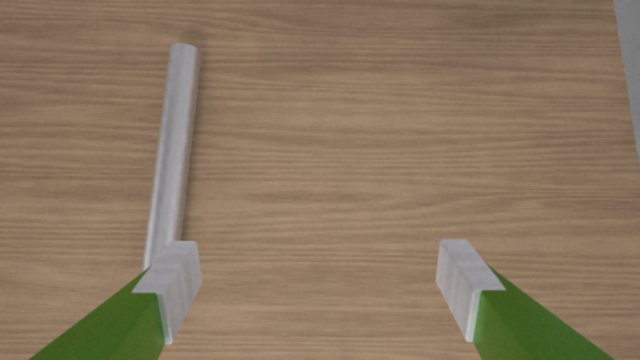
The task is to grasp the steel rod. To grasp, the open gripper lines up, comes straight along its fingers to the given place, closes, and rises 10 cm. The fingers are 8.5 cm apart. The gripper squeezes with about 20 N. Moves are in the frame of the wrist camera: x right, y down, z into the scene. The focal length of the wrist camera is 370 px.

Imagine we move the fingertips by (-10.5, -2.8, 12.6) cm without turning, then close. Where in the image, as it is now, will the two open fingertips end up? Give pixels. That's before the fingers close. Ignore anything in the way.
(108, 182) and (229, 181)

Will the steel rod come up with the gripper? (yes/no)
yes

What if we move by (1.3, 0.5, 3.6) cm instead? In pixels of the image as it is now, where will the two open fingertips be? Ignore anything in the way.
(253, 255) and (440, 254)

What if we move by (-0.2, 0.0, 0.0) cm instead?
(194, 262) and (432, 261)

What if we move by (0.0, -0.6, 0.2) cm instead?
(202, 244) and (435, 243)

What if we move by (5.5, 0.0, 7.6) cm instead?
(341, 232) and (491, 231)

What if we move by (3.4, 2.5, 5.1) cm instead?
(301, 289) and (472, 288)

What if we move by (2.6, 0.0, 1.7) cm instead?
(277, 253) and (488, 252)

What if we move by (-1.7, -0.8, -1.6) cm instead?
(128, 248) and (399, 246)
